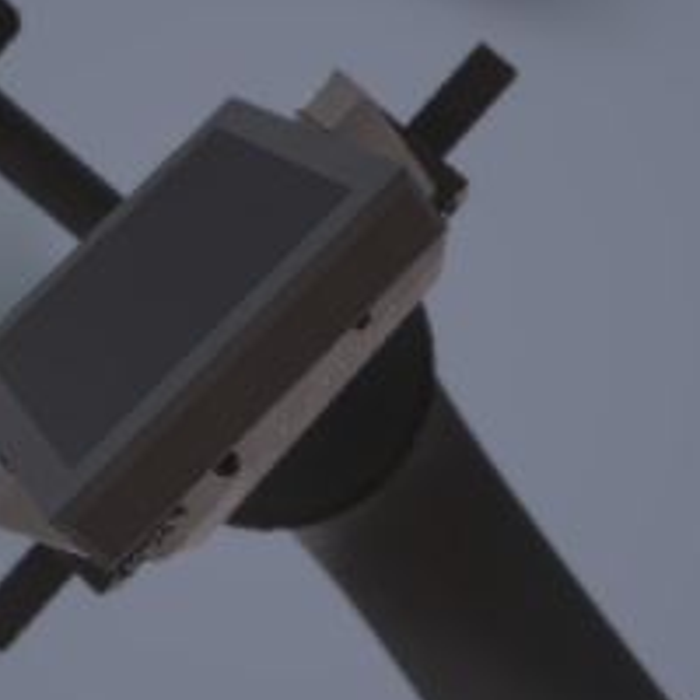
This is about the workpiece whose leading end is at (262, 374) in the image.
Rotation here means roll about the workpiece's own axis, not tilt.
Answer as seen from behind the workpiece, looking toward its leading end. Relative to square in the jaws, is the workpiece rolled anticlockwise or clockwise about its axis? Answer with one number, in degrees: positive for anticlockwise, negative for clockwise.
6
